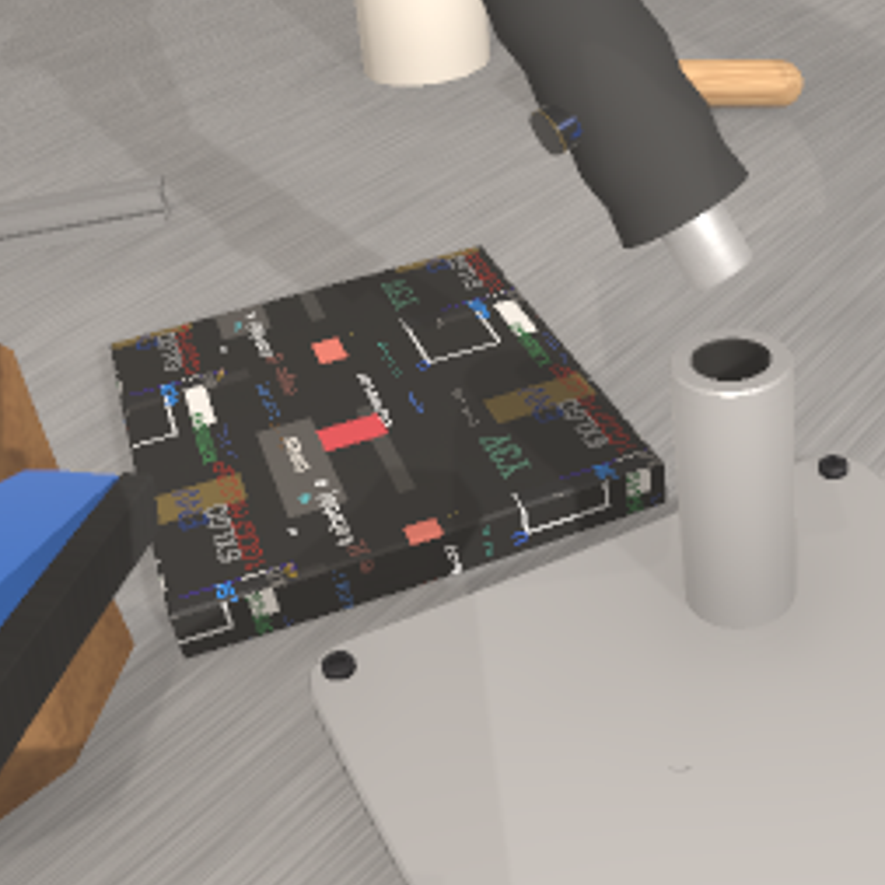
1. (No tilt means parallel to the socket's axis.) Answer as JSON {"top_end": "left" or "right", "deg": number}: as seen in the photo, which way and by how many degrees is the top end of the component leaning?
{"top_end": "left", "deg": 28}

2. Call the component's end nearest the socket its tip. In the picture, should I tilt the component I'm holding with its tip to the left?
Yes

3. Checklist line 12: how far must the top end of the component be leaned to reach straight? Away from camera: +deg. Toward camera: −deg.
-14°
